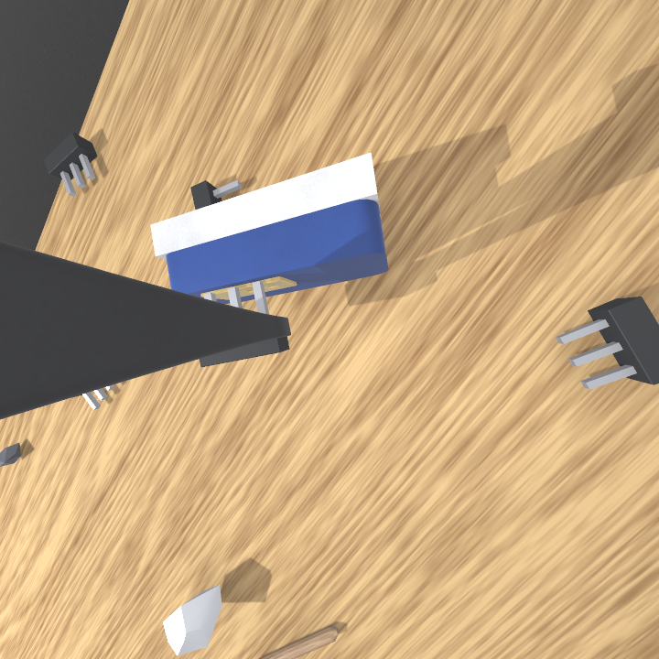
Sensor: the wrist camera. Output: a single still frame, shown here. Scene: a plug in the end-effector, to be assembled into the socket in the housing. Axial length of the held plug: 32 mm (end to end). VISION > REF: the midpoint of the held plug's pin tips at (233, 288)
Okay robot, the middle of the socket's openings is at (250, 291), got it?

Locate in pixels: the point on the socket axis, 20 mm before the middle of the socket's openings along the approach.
(256, 329)

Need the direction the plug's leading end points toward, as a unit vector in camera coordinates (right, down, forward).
[-0.19, -0.98, 0.01]

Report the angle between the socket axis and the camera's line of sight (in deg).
80

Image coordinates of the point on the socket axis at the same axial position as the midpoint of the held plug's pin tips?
(250, 292)

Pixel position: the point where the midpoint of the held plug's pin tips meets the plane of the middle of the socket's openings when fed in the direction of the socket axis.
(232, 286)

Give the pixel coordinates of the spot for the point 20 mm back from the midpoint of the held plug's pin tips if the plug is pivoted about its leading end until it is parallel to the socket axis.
(239, 332)

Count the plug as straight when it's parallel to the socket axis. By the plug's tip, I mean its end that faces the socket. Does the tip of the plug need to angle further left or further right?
Further right

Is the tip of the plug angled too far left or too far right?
Too far left

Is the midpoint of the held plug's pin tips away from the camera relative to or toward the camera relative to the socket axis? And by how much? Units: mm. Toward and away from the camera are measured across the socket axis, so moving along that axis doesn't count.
Unclear from this view: somewhere between 25.0 mm toward and 12.0 mm toward. A closer look or another angle would help.

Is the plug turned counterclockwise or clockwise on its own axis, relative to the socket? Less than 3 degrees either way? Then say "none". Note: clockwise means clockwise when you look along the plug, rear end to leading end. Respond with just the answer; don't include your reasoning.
Clockwise

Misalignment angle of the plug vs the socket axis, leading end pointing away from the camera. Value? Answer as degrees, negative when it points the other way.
1

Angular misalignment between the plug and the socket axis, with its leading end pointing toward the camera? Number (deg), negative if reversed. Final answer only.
-1

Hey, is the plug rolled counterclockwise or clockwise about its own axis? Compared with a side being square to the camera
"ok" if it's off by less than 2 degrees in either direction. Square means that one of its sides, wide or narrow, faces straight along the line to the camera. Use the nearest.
Counterclockwise
